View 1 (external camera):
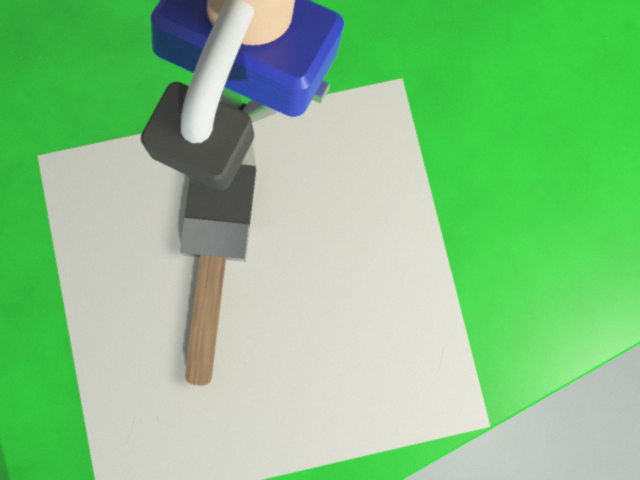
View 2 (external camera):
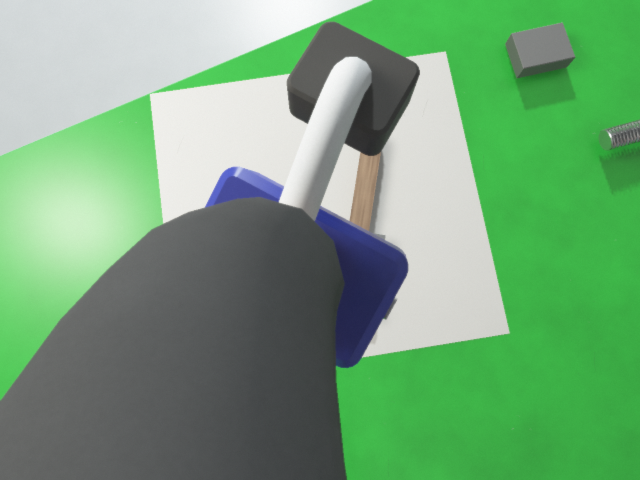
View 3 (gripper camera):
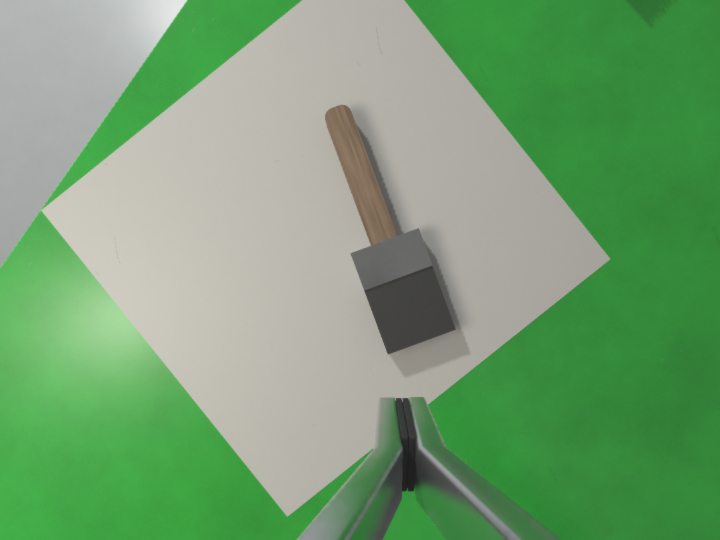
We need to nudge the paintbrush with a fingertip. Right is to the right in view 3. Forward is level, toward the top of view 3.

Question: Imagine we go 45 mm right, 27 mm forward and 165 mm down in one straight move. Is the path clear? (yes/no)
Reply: no
